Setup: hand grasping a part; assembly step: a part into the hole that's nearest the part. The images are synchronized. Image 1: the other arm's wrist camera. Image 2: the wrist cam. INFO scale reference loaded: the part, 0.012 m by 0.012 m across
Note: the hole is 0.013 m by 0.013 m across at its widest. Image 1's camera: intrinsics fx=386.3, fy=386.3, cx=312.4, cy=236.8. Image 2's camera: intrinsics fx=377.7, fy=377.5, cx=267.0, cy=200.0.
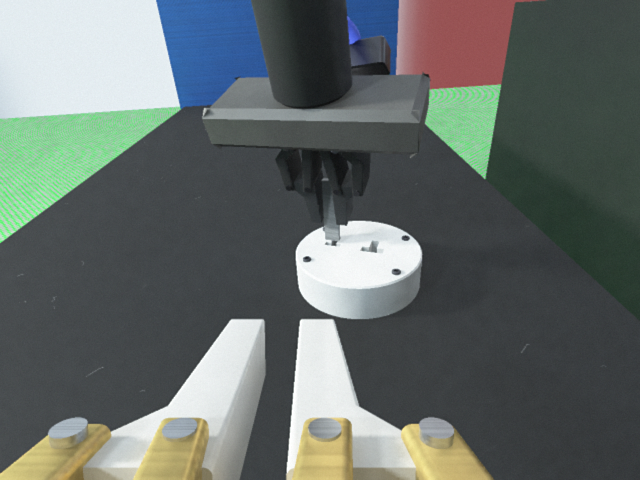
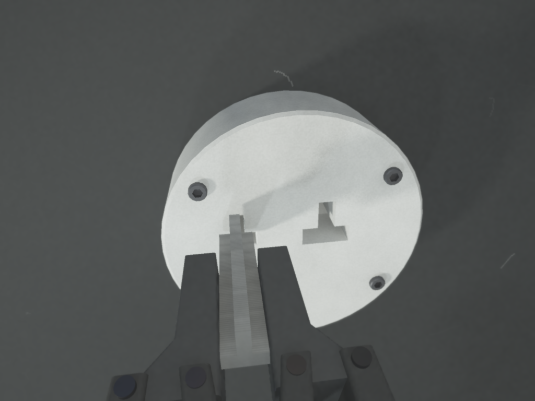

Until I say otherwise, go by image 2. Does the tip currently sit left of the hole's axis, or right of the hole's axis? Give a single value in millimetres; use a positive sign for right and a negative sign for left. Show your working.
Tip at (235, 228), hole at (238, 230)
Gap along the axis ≈ 2.9 mm
Pushed straight in, it lands at (235, 224)
Its miss has a component of 2.8 px left
Scale that way ≈ 2.73 px/mm
Offset = 2.8 / 2.73 = 1.0 mm
Final answer: -1.0

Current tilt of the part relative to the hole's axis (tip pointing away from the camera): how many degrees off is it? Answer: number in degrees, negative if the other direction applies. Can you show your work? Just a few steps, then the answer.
If it were straight, the part would be seen about 33° from end-on
It's seen about 33° from end-on
Its back end leans 33 - 33 = 0°
Final answer: 0

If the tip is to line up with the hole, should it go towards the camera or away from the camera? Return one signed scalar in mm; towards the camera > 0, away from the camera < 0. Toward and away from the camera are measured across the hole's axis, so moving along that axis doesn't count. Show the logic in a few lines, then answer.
Image 2: tip at (235, 228), hole at (238, 230)
Image 1: tip at (334, 236), hole at (334, 241)
Let g be the gap along the axis, d the offset away from image 2's camera, and s the offset to the right in image 2
s ≈ -1.0 mm
In image 2 it looks -0.9 mm out along the axis: 0.55 g + 0.83 d + 0.01 s = -0.9
In image 1 it looks 4.1 mm out along the axis: 0.86 g - 0.49 d - 0.15 s = 4.1
Solving: g = 2.9 mm, d = -3.0 mm
Final answer: -3.0

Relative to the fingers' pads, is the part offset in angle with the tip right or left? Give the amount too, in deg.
0 degrees

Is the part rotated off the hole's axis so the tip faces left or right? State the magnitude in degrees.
0 degrees
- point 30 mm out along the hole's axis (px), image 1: (333, 209)
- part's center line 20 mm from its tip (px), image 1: (333, 215)
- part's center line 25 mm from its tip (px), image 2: (238, 273)
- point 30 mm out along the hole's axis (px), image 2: (243, 285)
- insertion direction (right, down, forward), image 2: [-0.12, -0.48, 0.87]
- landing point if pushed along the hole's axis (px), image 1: (334, 239)
